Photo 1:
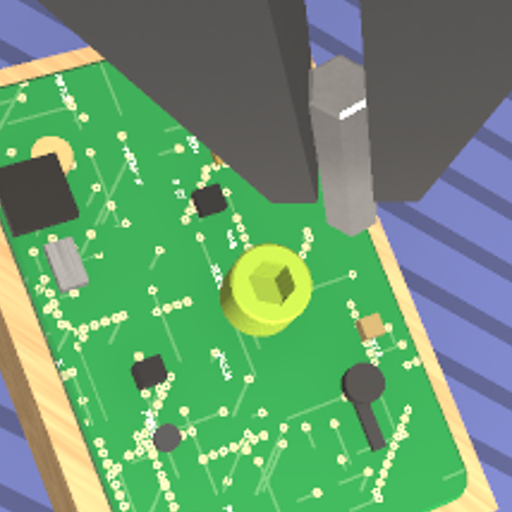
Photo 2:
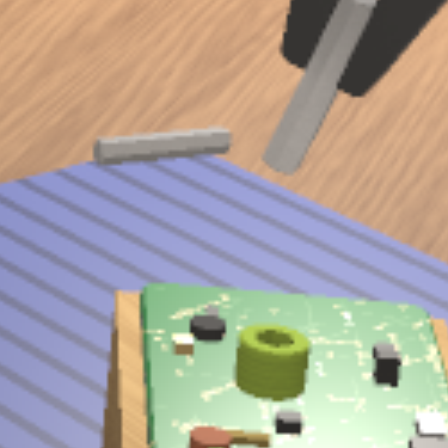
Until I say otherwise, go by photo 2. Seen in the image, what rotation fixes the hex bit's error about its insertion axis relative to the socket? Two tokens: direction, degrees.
anticlockwise 23

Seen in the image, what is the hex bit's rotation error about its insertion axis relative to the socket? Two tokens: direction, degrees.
clockwise 23

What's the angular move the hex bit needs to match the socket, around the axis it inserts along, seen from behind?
23 degrees counterclockwise

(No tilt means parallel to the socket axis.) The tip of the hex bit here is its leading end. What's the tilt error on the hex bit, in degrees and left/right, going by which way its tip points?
17° left

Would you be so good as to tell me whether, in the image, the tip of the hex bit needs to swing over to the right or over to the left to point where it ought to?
It needs to swing 17° over to the right.

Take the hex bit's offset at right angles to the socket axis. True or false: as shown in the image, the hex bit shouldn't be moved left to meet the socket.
True

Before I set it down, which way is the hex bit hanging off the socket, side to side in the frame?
Left

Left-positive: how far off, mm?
2.6 mm

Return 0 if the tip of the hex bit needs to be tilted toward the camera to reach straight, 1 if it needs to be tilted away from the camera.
0

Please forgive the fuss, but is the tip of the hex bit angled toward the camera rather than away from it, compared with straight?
No
